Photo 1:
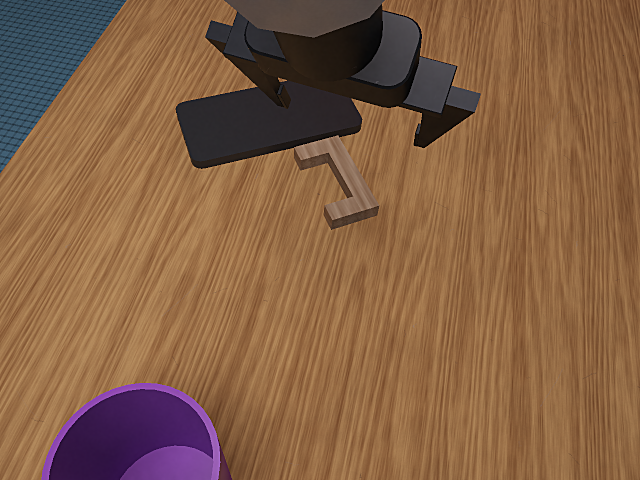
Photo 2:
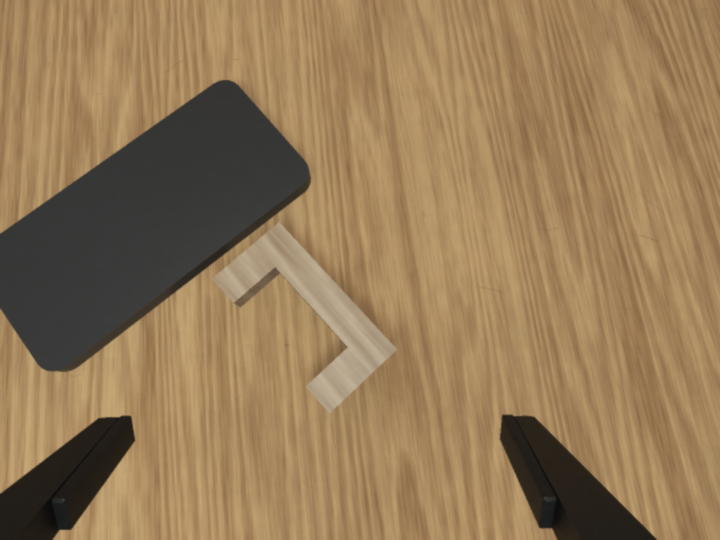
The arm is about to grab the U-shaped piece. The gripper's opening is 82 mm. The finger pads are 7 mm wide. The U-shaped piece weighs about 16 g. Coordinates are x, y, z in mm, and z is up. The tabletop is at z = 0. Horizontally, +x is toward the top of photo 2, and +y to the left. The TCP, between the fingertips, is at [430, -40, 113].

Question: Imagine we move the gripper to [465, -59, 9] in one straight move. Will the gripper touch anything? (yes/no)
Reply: no

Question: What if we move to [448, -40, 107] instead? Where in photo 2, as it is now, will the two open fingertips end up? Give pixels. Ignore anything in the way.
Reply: [153, 347] and [488, 346]

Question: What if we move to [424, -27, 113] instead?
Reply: [73, 454] and [443, 453]

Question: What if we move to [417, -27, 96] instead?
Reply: [111, 471] and [435, 470]
